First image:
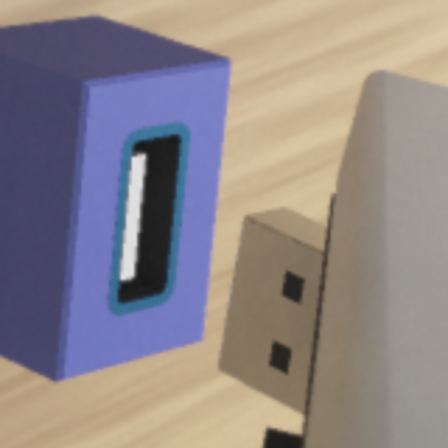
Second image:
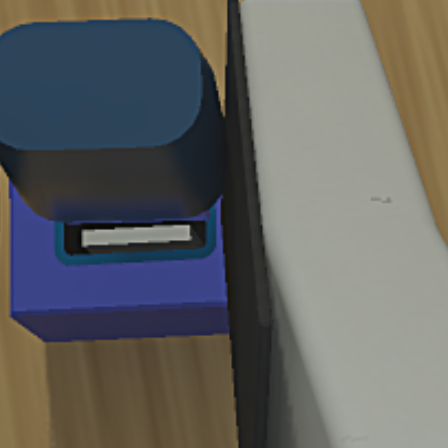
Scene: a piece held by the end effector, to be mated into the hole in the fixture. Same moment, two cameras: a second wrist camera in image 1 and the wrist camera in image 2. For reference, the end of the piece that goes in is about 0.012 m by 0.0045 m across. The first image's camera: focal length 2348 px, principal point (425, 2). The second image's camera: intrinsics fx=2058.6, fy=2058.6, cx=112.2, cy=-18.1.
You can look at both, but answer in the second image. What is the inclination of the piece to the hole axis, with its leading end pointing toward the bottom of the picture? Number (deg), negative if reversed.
1

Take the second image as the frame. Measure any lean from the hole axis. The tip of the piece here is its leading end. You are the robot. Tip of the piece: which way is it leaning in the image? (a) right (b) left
b

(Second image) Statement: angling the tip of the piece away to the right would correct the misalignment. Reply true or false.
true

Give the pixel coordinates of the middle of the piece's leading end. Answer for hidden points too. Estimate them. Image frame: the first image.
(249, 287)

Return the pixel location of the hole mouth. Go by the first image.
(149, 218)

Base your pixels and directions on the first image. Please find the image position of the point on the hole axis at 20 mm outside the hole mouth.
(350, 298)

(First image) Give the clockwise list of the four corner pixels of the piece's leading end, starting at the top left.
(241, 214), (284, 204), (257, 358), (214, 370)

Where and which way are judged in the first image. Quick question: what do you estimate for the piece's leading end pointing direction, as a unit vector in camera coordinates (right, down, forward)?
[-0.76, -0.29, 0.58]

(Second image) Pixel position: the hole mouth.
(134, 223)

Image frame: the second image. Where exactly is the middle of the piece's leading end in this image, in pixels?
(137, 195)

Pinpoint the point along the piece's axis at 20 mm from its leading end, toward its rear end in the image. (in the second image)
(111, 132)

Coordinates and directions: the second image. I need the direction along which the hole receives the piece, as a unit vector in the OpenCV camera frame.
[0.18, 0.32, 0.93]

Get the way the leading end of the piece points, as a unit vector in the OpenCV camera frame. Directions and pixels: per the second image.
[0.11, 0.33, 0.94]

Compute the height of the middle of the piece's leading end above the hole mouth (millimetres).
10.6 mm

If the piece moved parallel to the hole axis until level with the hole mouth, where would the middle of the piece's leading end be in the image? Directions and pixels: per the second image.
(158, 222)

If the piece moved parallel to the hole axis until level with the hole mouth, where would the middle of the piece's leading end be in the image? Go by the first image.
(146, 245)
